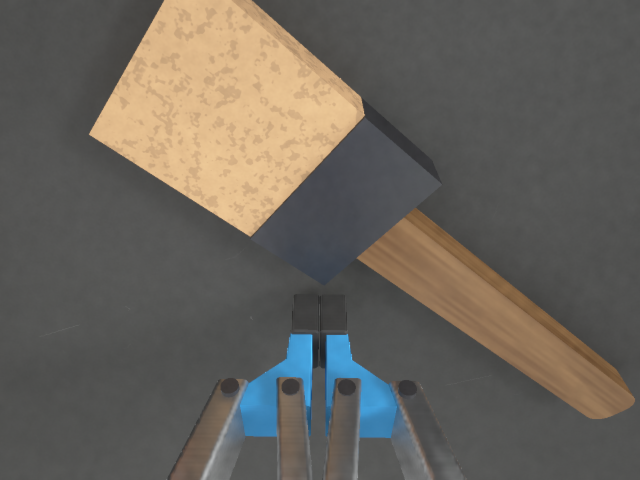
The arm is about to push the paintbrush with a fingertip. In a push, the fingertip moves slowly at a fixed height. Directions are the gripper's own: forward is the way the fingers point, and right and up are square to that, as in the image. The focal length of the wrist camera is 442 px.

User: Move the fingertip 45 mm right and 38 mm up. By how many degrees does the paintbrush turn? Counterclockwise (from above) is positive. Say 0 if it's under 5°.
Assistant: 24
